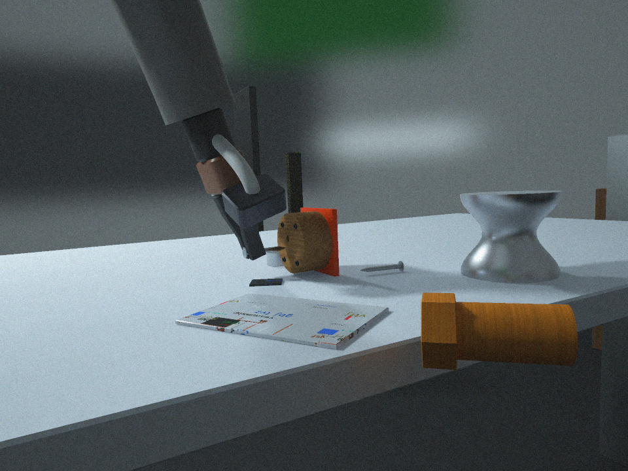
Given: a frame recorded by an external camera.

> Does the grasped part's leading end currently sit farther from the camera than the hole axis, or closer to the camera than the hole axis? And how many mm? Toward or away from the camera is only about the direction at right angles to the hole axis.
Can't tell exactly from this view: probably between 0.0 mm and 11.0 mm farther. I'd look again from closer, or from another side.

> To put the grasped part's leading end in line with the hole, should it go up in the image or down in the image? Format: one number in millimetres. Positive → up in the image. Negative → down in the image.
9.7
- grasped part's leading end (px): [285, 247]
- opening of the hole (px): [287, 238]
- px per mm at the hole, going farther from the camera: 0.4
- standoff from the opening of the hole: 0.2 mm
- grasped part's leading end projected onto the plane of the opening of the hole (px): [285, 247]
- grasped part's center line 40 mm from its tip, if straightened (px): [251, 251]
